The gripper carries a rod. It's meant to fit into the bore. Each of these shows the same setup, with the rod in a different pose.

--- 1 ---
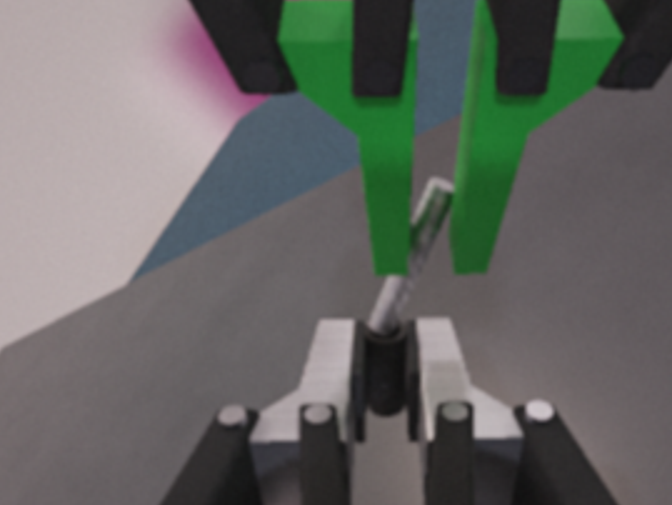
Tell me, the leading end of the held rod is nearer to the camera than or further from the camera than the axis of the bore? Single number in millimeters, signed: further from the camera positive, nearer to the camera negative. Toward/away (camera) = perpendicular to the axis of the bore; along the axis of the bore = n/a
-0.7
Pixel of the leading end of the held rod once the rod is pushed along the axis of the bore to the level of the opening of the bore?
[381, 331]
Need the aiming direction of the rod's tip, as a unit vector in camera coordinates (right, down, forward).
[-0.36, 0.77, 0.52]
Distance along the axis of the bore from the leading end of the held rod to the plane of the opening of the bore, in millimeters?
1.2 mm

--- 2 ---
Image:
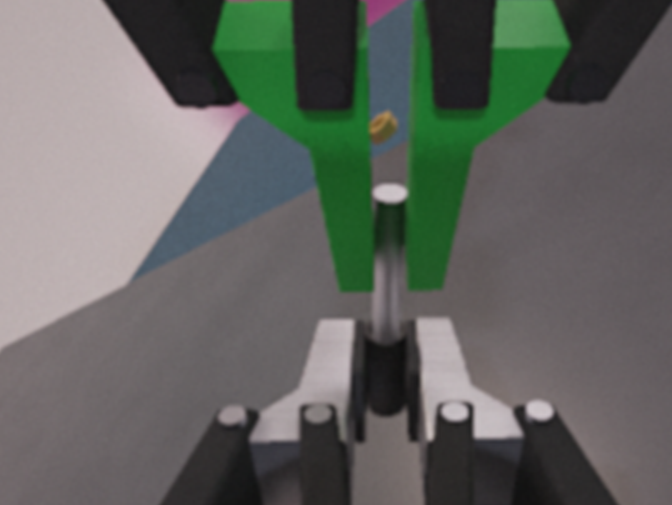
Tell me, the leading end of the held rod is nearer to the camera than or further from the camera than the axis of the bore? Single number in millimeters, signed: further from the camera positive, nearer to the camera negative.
-4.2
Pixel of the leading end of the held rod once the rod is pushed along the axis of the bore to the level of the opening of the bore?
[386, 341]
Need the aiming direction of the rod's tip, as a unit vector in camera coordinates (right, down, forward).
[-0.03, 0.72, 0.70]
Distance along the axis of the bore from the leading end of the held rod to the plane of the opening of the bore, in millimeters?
1.6 mm

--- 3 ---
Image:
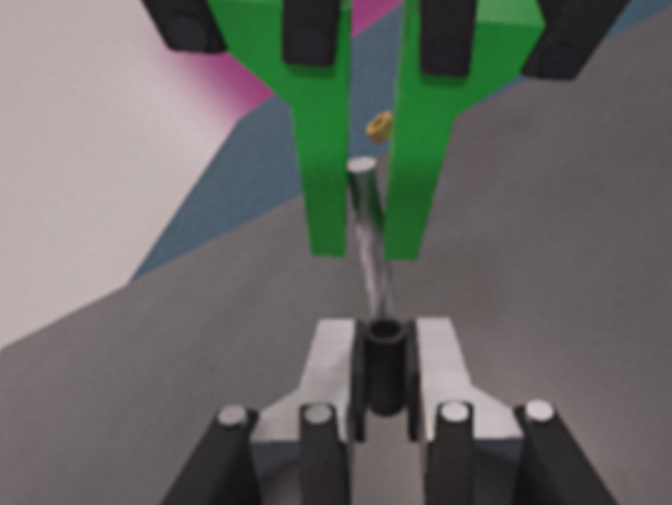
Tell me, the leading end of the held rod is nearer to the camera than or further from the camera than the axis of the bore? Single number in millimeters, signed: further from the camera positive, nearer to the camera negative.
2.9
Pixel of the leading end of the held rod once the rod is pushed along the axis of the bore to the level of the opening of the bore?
[384, 321]
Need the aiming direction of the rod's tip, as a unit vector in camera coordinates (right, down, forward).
[0.12, 0.76, 0.64]
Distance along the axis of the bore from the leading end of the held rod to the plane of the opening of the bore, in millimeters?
2.9 mm

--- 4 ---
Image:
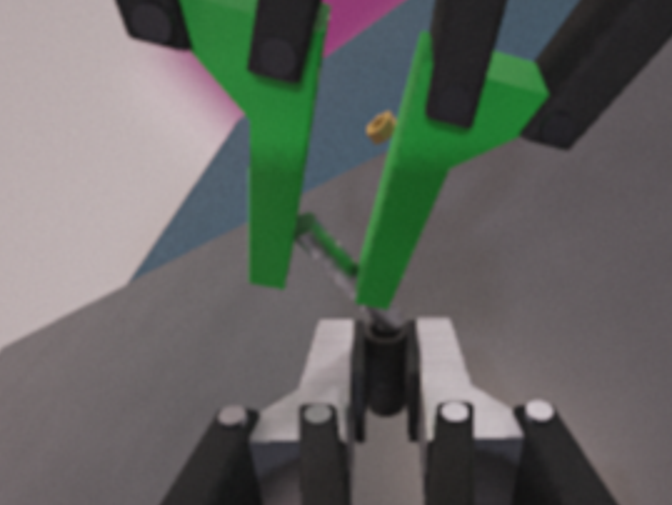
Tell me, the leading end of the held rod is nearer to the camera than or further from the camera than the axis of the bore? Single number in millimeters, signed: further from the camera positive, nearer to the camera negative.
0.6
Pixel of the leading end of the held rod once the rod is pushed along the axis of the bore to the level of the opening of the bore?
[391, 327]
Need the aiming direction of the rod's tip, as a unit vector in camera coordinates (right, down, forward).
[0.46, 0.47, 0.75]
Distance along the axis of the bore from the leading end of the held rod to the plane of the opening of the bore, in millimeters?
1.7 mm

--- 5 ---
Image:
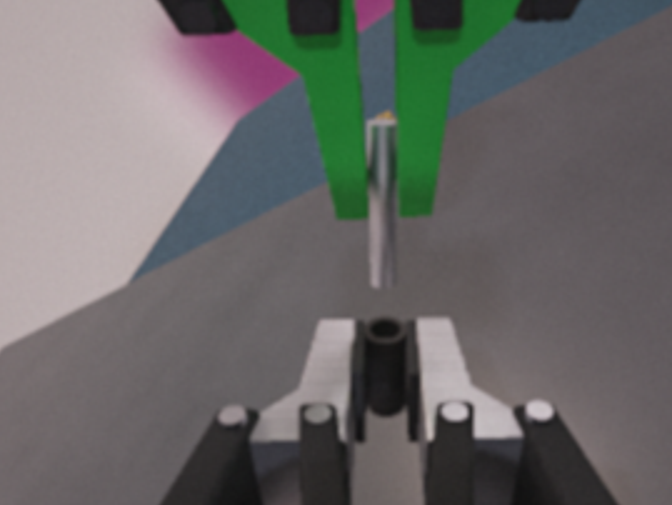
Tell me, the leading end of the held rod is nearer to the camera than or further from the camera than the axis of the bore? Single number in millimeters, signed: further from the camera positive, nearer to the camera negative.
7.1
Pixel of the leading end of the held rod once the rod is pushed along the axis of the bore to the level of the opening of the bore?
[384, 310]
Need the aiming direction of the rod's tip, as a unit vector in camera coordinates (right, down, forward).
[0.00, 0.85, 0.53]
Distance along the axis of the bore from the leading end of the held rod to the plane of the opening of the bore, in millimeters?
7.6 mm

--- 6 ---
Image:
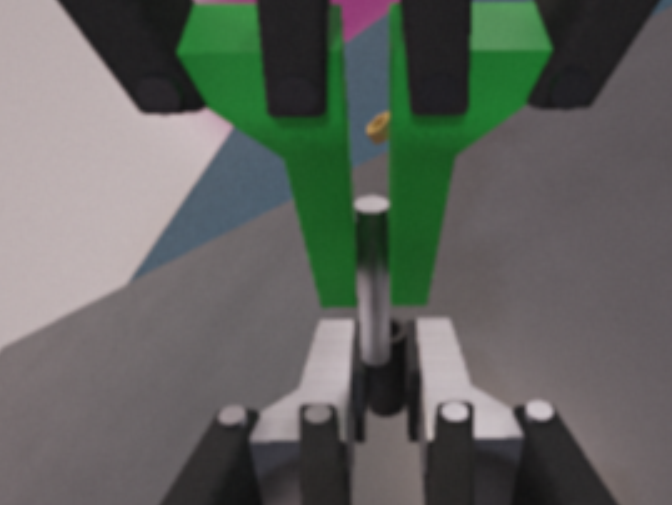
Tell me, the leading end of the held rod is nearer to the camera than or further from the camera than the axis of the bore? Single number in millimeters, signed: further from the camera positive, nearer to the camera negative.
-10.6
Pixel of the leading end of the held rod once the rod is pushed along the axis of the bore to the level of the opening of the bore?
[375, 361]
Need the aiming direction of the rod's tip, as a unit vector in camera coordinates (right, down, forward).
[0.00, 0.77, 0.64]
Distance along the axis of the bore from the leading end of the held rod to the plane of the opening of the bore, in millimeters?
1.3 mm

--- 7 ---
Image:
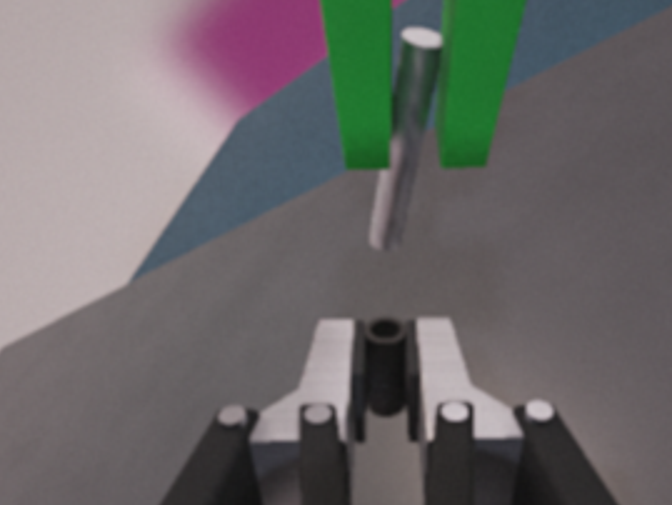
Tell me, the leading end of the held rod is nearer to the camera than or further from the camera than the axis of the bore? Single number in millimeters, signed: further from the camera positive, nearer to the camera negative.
-10.6
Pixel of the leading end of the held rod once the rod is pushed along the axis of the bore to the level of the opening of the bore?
[386, 361]
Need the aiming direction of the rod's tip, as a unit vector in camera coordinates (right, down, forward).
[-0.16, 0.66, 0.74]
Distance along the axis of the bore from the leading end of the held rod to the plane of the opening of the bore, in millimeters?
28.2 mm

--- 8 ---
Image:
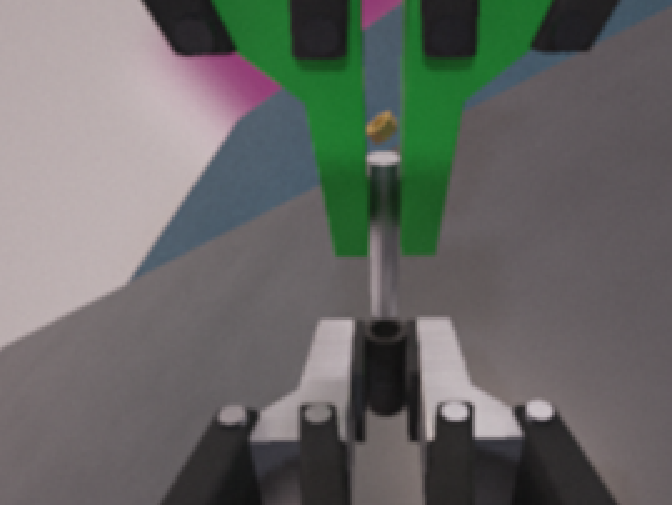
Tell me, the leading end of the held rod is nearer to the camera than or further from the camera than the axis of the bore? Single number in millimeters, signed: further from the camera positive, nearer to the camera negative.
0.0
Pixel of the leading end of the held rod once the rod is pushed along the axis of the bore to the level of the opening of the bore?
[385, 329]
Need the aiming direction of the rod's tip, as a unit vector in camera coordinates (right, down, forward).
[0.00, 0.77, 0.64]
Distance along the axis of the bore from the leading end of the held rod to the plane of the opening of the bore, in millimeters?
4.9 mm
